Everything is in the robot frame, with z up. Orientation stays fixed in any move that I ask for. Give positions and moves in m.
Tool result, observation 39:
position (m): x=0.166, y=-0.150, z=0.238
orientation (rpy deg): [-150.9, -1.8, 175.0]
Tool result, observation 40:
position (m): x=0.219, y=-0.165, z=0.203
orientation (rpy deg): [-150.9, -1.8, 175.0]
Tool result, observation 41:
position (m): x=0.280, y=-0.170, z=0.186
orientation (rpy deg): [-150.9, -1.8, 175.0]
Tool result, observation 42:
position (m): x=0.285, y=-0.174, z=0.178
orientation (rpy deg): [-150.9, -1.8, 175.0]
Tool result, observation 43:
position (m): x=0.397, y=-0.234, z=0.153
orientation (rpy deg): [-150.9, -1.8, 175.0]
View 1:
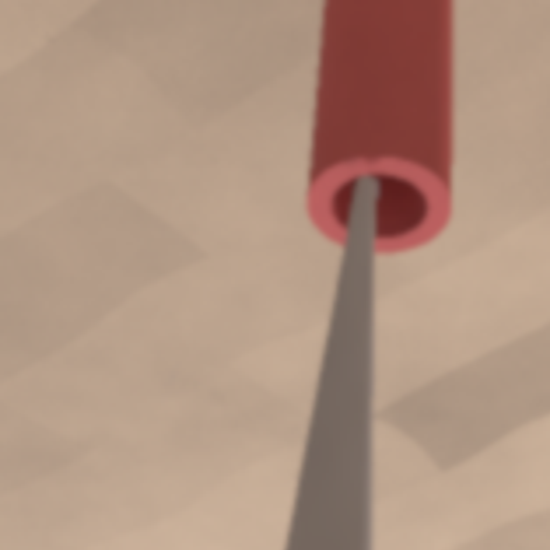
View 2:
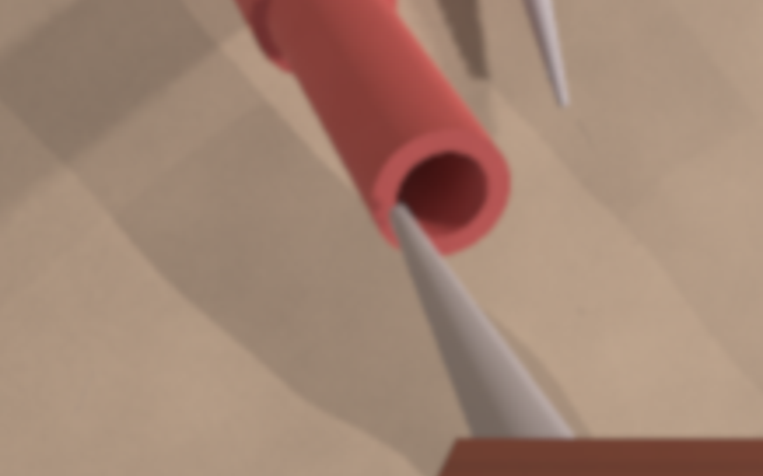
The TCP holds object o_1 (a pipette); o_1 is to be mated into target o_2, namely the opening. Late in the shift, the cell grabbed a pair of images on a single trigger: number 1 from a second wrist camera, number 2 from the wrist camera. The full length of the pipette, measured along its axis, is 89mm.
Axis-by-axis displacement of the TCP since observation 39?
x=0.231, y=-0.084, z=-0.085
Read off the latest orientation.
[-150.9, -1.8, 175.0]
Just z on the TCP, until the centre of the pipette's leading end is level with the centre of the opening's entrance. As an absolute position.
x=0.397, y=-0.234, z=0.152
